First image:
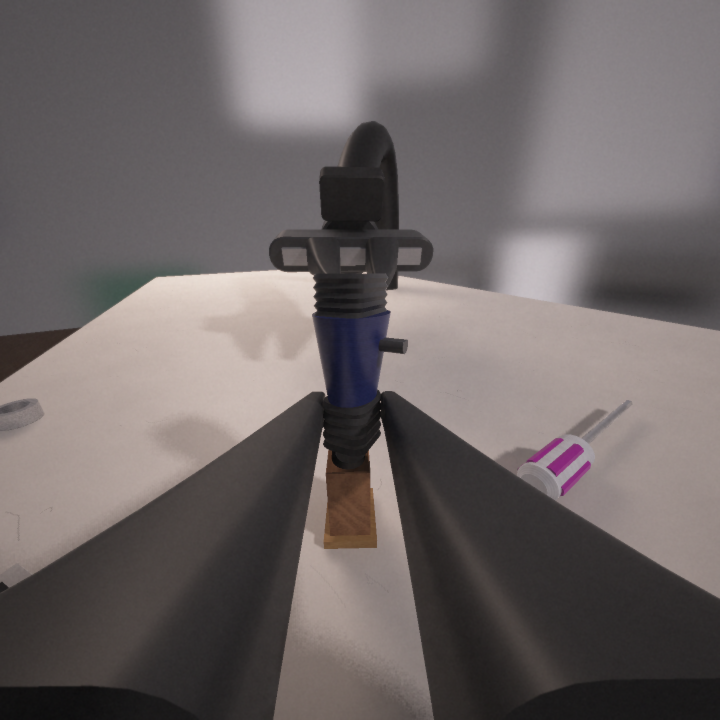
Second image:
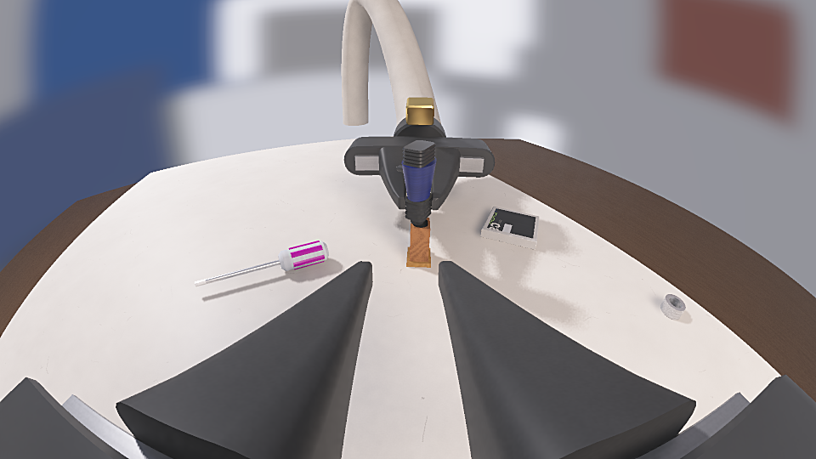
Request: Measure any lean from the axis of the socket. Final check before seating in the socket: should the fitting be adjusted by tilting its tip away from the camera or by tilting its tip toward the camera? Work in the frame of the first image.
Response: It should be adjusted by tilting its tip 6° away from the camera.

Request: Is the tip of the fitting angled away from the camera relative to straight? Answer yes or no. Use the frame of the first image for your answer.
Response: no

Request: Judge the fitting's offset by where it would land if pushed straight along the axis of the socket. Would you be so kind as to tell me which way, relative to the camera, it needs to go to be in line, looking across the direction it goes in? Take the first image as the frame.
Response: Away from the camera

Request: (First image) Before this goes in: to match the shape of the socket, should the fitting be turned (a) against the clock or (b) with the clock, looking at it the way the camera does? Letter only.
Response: a

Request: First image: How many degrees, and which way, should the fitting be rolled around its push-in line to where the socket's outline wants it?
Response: 27° counterclockwise.

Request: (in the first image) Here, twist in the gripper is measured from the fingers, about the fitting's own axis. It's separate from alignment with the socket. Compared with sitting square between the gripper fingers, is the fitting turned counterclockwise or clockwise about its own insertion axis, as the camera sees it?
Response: Clockwise

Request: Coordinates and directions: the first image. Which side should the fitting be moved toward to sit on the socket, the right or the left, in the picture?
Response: left

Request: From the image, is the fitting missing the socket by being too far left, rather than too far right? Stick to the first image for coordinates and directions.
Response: No
